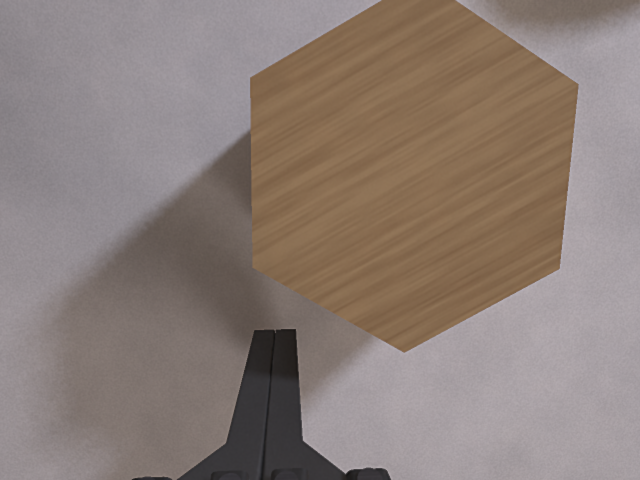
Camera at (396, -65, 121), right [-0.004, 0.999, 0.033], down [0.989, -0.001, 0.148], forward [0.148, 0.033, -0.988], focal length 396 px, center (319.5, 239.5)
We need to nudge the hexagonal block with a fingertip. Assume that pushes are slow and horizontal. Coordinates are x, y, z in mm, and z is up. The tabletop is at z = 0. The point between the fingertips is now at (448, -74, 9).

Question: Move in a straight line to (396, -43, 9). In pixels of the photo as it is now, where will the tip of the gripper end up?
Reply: (386, 178)

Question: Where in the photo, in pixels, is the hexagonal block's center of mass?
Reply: (391, 178)

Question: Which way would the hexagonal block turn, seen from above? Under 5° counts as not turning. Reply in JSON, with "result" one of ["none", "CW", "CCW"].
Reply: {"result": "none"}

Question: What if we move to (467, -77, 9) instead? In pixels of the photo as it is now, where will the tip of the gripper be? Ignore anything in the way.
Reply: (270, 417)
